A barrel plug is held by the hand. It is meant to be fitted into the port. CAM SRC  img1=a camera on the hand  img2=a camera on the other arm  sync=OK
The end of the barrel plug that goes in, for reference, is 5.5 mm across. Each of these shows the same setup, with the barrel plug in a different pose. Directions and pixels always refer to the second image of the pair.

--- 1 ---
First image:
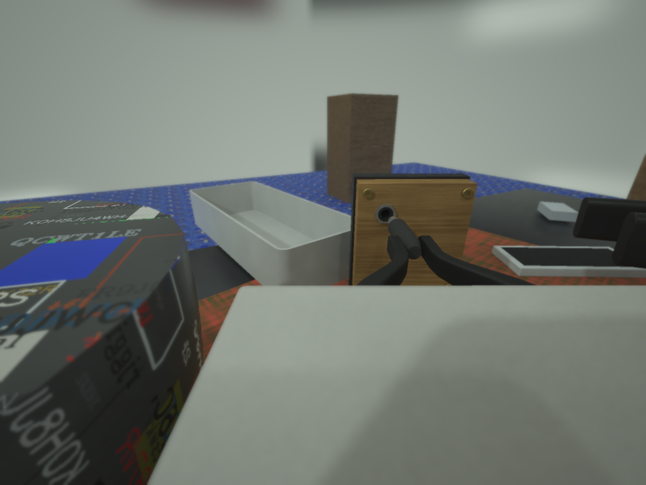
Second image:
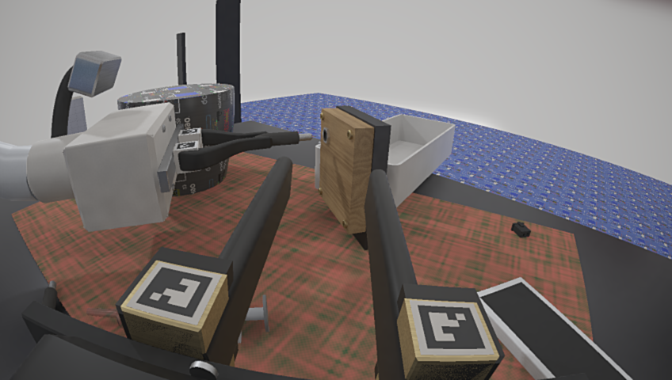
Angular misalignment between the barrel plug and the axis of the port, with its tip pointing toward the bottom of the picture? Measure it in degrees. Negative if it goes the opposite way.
0
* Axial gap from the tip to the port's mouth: 1.12 cm

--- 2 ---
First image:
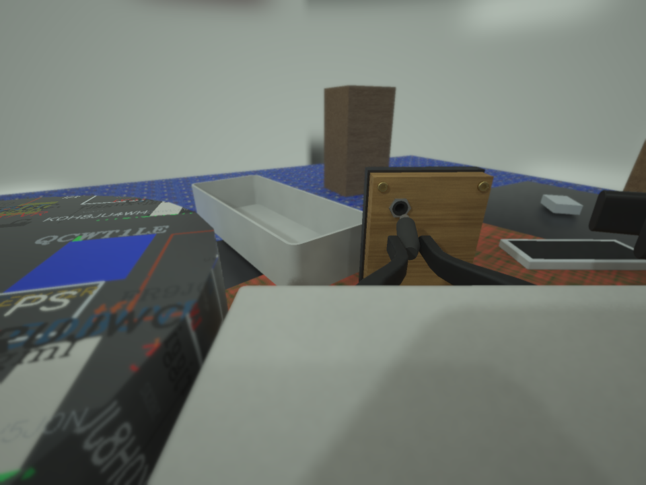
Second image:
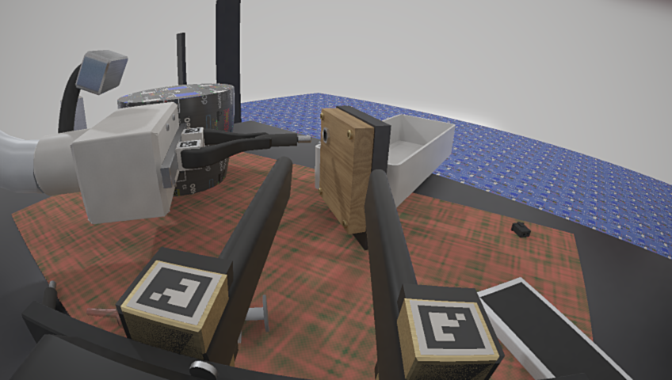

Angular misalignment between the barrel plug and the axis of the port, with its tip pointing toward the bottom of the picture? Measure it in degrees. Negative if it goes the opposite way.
2
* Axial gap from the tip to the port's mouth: 1.09 cm

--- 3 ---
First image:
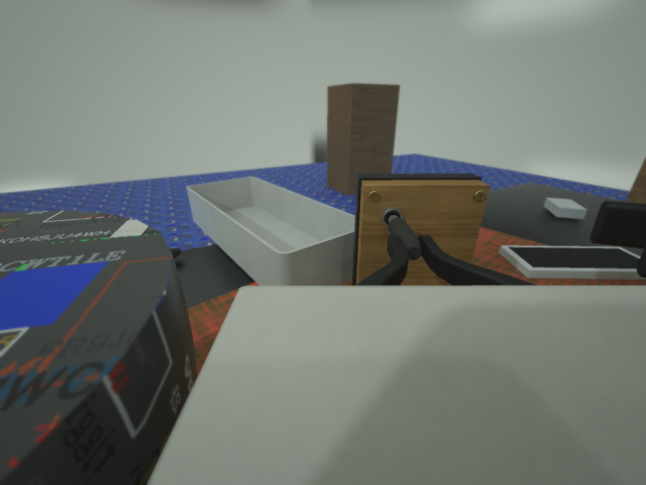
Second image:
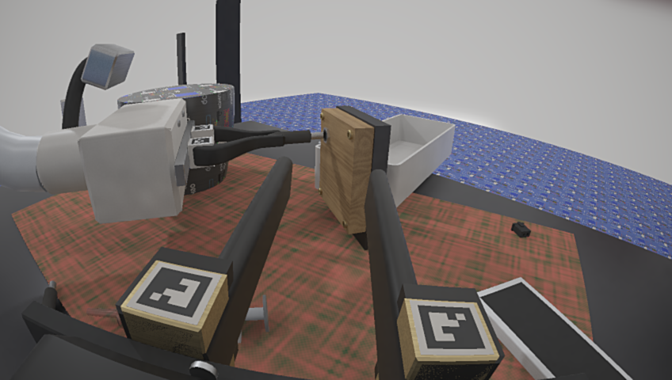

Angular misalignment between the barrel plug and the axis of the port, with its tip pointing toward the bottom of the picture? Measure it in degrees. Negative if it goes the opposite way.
0
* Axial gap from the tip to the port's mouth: 0.14 cm

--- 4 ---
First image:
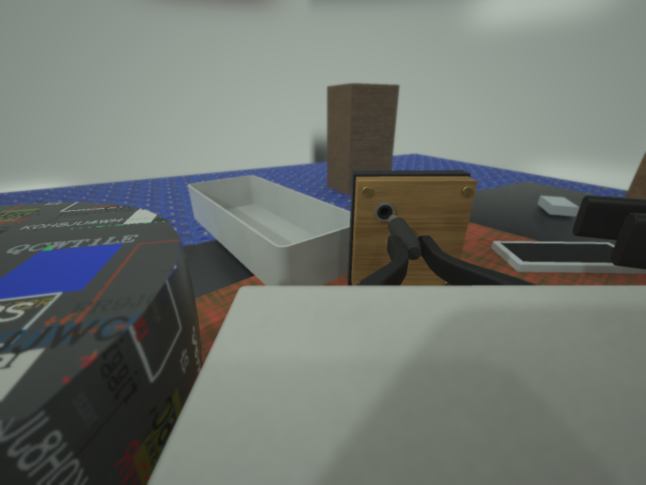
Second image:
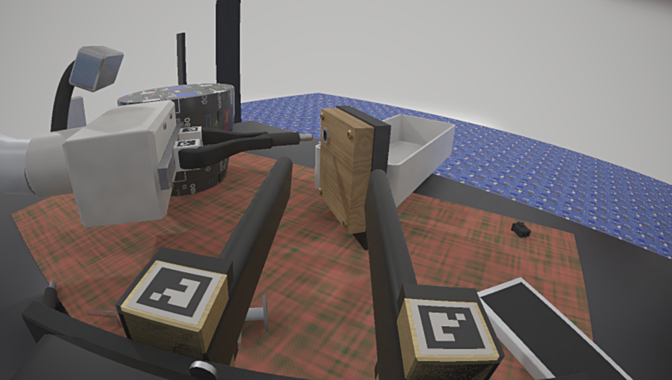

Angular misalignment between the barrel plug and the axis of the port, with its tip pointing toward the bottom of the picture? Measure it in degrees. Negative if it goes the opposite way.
0
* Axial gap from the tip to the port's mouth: 1.09 cm
